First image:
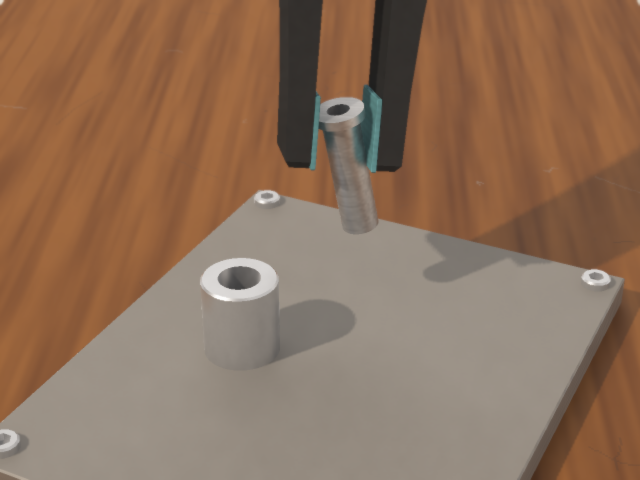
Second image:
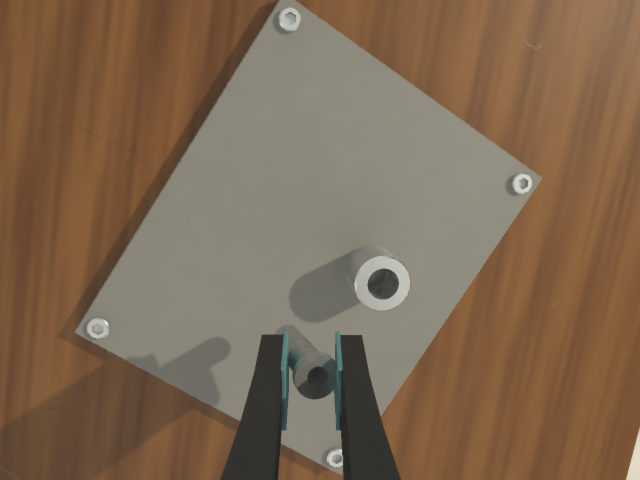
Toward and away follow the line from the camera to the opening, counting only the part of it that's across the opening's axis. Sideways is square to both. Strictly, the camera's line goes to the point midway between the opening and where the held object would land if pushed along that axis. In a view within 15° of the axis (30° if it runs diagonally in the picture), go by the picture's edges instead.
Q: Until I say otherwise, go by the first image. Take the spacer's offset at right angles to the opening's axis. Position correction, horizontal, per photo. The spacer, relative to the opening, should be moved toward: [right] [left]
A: Left
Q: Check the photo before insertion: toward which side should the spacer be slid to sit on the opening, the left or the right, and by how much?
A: The left, 25.7 mm
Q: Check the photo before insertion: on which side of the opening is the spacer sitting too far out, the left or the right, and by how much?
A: The right, 25.7 mm
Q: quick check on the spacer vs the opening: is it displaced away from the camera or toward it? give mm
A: away from the camera, 16.4 mm
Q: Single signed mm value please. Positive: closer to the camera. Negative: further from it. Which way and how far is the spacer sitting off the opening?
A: -16.4
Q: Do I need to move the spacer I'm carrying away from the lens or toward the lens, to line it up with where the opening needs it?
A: I need to move it toward the lens.
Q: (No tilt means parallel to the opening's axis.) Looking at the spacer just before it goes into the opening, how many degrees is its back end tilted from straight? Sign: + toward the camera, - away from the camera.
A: +2°
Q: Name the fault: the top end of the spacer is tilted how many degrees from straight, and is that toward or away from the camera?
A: 2 degrees toward the camera
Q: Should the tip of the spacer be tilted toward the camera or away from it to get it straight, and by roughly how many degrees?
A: Toward the camera, 2°
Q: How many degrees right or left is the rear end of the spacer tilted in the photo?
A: 10° left.
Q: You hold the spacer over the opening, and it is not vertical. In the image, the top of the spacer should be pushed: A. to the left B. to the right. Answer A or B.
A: B
